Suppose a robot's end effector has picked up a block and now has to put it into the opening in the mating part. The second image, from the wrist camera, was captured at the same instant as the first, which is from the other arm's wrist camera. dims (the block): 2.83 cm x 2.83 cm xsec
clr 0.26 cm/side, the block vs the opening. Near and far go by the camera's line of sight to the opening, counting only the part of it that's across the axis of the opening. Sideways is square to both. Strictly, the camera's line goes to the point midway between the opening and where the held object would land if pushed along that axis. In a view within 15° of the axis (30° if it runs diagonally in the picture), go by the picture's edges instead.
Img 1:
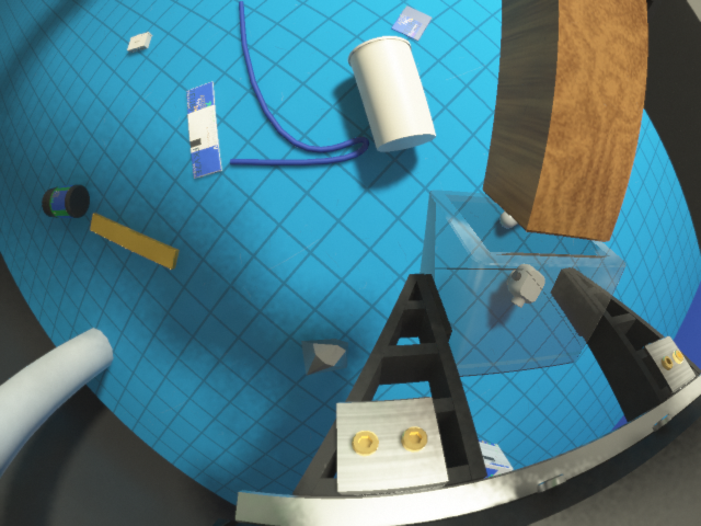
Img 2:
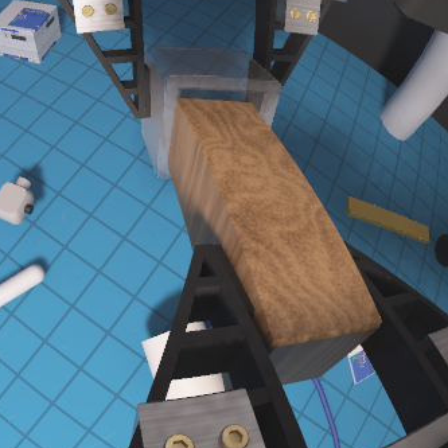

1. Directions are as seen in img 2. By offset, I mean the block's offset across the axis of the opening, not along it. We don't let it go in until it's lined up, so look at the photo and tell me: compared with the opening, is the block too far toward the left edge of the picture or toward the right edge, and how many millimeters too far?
Toward the left edge, 3.8 mm
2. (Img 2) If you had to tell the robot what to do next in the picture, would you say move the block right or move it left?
I'd say move it right.
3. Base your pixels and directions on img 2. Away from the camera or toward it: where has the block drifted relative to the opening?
Toward it
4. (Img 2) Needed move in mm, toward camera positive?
-4.3 mm
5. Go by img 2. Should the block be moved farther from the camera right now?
Yes
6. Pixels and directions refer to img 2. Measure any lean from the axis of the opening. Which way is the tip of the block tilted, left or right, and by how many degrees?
Right, 1.9 degrees
